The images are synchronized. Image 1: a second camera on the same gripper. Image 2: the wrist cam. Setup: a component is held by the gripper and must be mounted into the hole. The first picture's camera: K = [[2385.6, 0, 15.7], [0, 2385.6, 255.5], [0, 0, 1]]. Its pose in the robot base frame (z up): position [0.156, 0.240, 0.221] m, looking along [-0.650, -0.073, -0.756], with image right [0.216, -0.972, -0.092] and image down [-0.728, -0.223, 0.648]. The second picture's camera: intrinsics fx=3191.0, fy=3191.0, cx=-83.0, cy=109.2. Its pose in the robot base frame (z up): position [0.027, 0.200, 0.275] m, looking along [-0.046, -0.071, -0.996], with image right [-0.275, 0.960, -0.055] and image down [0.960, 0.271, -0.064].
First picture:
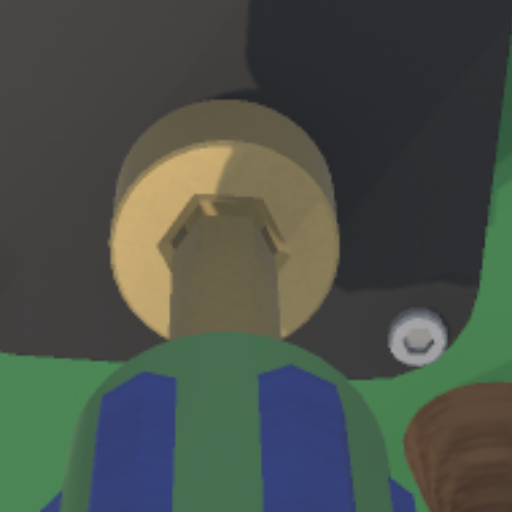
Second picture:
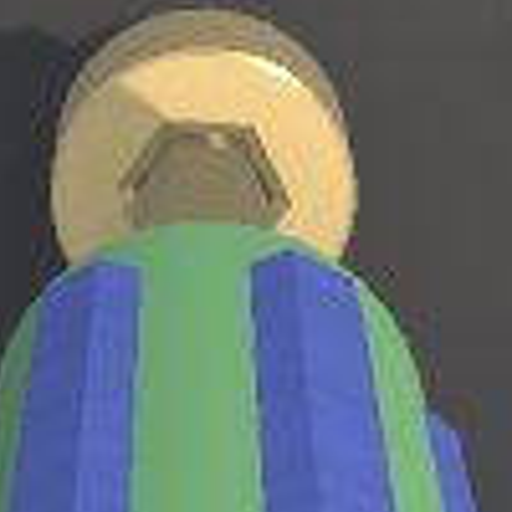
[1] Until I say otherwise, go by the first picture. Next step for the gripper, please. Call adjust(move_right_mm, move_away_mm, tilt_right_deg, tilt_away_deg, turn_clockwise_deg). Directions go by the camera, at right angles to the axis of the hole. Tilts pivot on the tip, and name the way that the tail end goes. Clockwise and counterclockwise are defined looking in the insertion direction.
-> adjust(0.0, 0.0, 0, 0, 0)
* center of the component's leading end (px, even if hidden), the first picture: x=223, y=255
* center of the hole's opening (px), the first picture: x=224, y=250
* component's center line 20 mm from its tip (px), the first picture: x=224, y=344
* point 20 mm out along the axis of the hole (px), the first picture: x=223, y=337
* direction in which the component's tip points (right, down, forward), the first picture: [0.08, -0.37, 0.92]
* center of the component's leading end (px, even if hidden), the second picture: x=203, y=201
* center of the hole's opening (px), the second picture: x=203, y=197
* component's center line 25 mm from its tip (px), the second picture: x=205, y=315
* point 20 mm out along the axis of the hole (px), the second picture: x=206, y=285
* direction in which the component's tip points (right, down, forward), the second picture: [0.08, -0.26, 0.96]
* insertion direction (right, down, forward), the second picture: [0.08, -0.26, 0.96]
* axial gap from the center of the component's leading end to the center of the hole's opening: 0.13 cm
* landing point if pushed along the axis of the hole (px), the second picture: x=203, y=196
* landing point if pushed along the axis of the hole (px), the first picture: x=224, y=250
